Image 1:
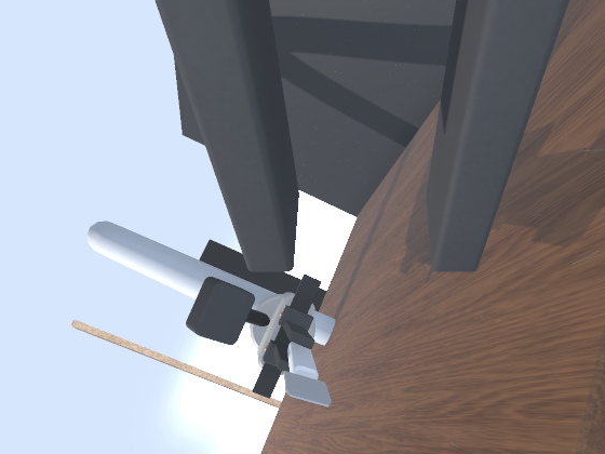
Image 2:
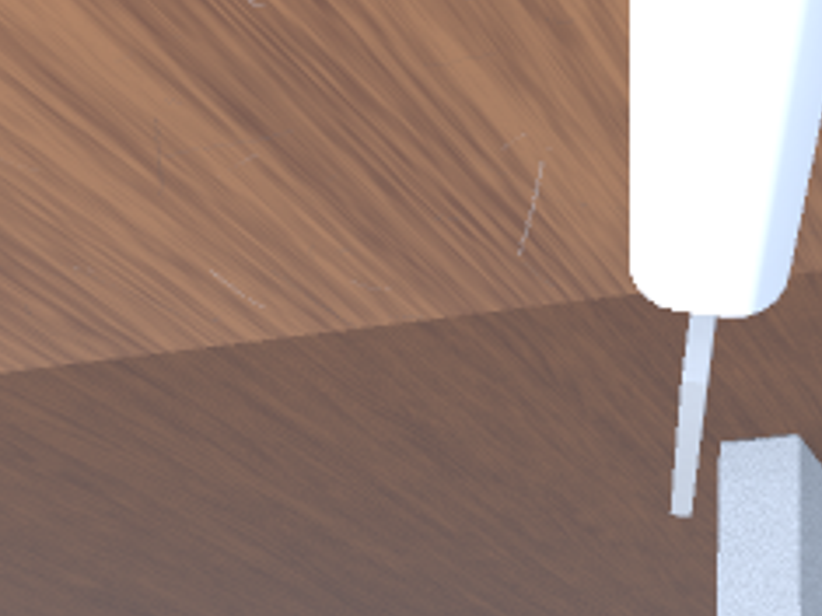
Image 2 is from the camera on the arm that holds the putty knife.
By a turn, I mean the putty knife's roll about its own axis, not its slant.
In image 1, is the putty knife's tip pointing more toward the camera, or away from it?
toward
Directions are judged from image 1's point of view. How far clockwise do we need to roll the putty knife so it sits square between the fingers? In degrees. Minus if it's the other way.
6
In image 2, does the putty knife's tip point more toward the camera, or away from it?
away
